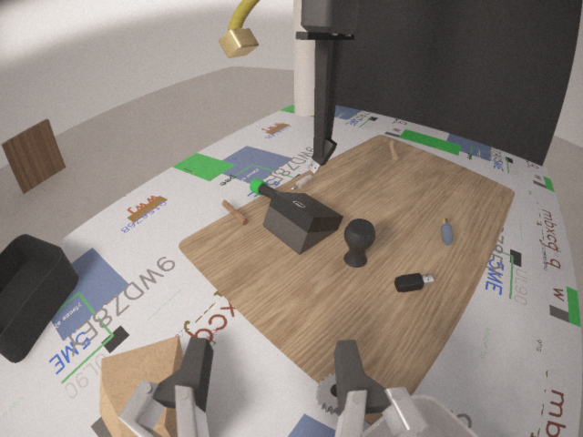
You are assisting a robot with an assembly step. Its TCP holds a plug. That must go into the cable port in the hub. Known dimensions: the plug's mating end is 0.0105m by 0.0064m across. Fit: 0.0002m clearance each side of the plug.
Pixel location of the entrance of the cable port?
[299, 204]
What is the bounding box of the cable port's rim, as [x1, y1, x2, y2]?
[293, 201, 304, 206]
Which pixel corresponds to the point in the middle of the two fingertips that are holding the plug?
[321, 154]
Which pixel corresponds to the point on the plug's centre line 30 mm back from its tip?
[327, 146]
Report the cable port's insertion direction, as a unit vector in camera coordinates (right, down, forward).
[-0.32, 0.89, 0.33]
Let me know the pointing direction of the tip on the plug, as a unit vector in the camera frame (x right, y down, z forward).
[-0.45, 0.67, 0.59]
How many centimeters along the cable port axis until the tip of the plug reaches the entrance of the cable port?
3.76 cm
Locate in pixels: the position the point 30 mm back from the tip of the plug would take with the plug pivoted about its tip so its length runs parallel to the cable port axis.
[322, 141]
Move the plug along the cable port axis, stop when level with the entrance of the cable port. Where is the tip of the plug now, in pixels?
[299, 204]
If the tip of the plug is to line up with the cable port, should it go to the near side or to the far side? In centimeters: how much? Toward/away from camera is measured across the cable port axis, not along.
Hard to tell from this view: somewhere between 1.10 cm to the near side and 0.40 cm to the far side. A closer look or another angle would help.
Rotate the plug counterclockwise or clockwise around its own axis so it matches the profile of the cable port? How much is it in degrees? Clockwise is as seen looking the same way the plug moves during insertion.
Unclear from this view: probably between 45 degrees clockwise and 1 degree clockwise. A closer look or another angle would help.
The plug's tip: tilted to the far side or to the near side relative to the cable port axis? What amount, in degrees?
Far side, 17 degrees
